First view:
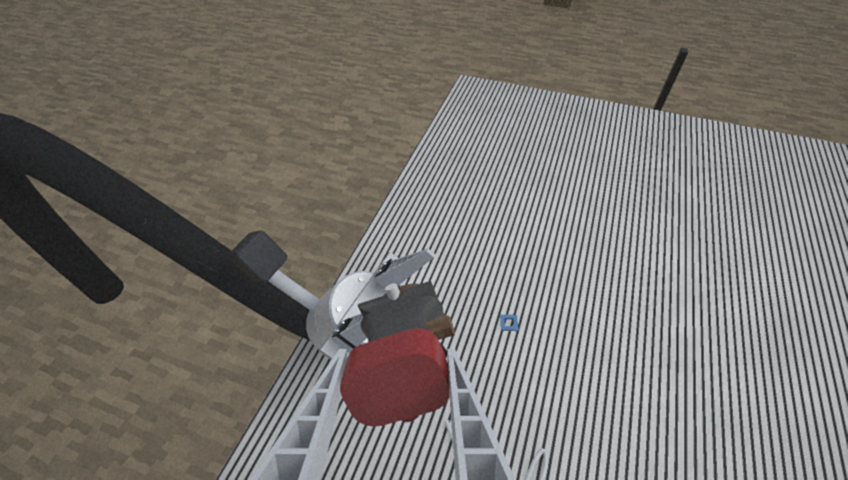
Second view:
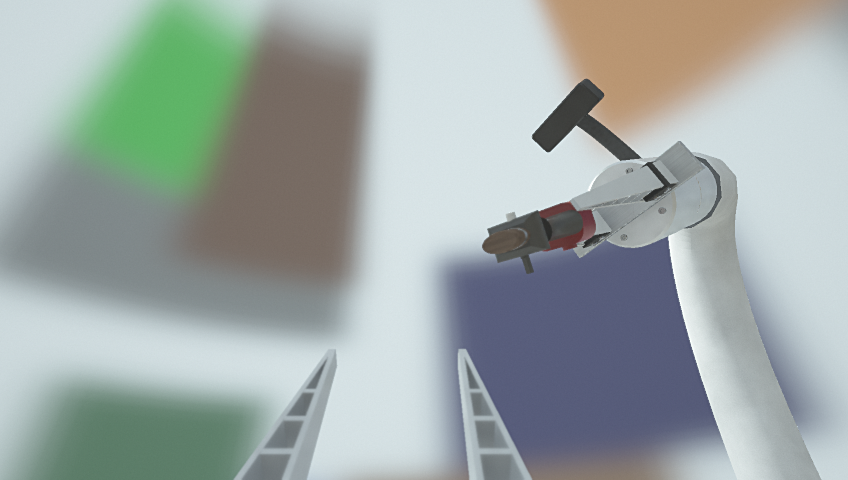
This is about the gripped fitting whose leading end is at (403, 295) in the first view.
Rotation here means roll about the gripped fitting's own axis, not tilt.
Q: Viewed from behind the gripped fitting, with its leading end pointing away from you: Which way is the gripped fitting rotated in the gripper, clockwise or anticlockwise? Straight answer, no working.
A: anticlockwise
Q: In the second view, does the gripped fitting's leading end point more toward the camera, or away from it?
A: toward
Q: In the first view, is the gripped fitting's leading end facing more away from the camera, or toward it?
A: away
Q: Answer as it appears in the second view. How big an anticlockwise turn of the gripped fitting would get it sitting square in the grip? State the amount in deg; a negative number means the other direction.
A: 20
